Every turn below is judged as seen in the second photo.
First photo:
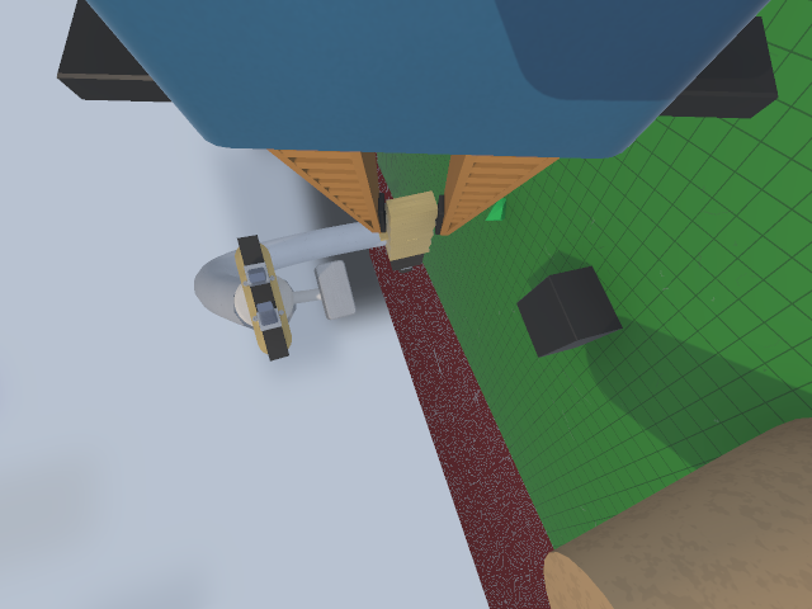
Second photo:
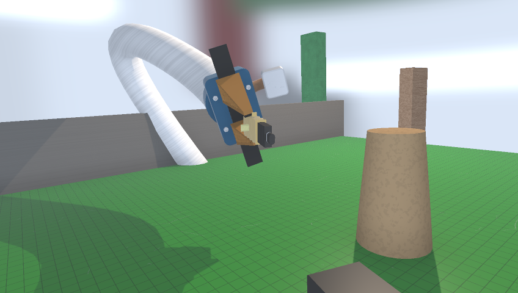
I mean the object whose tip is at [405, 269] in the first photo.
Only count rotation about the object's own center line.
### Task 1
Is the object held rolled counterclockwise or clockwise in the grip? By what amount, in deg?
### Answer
Clockwise, 17°
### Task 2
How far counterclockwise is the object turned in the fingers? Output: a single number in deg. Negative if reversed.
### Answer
-17
